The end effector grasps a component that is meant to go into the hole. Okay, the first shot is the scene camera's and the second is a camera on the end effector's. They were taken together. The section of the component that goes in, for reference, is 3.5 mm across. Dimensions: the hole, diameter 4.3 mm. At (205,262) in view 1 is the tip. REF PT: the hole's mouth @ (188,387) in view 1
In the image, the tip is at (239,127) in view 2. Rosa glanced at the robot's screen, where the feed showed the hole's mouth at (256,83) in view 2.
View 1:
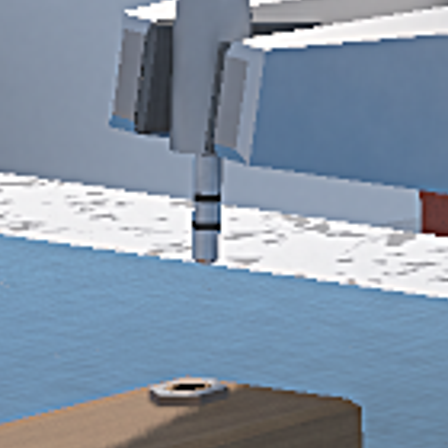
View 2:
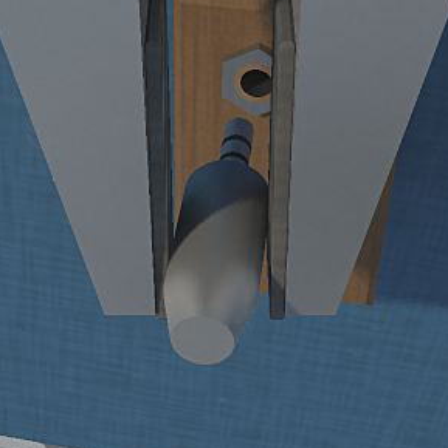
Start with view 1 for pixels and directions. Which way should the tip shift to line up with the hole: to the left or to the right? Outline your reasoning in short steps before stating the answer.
Tip at (205,262), hole at (188,387)
Gap along the axis ≈ 15.1 mm
Pushed straight in, it lands at (211,380)
Its miss has a component of 23.8 px to the right
Scale that way ≈ 7.94 px/mm
Offset = 23.8 / 7.94 = 3.0 mm
Answer: left
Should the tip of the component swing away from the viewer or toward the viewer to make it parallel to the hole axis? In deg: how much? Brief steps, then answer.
If it were straight, the component would be seen about 80° from end-on
It's seen about 82° from end-on
Its rear end leans 82 - 80 = 2° away from the viewer, so its tip points toward the viewer
Answer: 2° away
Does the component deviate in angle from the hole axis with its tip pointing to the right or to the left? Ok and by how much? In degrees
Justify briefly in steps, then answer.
Tip at (205,262)
30 mm back along its center line: (212,21)
If it were straight, that would be at (191,22)
The difference has a component of 21.3 px to the right
At about 8.08 px/mm, that's 21.3 / 8.08 = 2.6 mm
Its rear end leans asin(2.6 / 30) = 5° that way, so its tip points to the left
Answer: 5° left
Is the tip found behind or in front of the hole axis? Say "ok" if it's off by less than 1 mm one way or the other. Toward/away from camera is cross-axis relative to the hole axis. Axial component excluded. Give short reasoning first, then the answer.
View 1: tip at (205,262), hole at (188,387)
View 2: tip at (239,127), hole at (256,83)
Let g be the gap along the axis, d the offset away from view 1's camera, and s the offset to the right in view 1
s ≈ 3.0 mm
In view 1 it looks 15.5 mm out along the axis: 0.98 g + 0.2 d = 15.5
In view 2 it looks -0.8 mm across the axis (right is positive): -0.8 d + 0.6 s = -0.8
Solving: g = 15.2 mm, d = 3.2 mm
Answer: behind
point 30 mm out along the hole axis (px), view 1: (174,149)
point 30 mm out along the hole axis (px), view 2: (223,240)
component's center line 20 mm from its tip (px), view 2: (222,229)
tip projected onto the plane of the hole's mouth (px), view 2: (256,53)
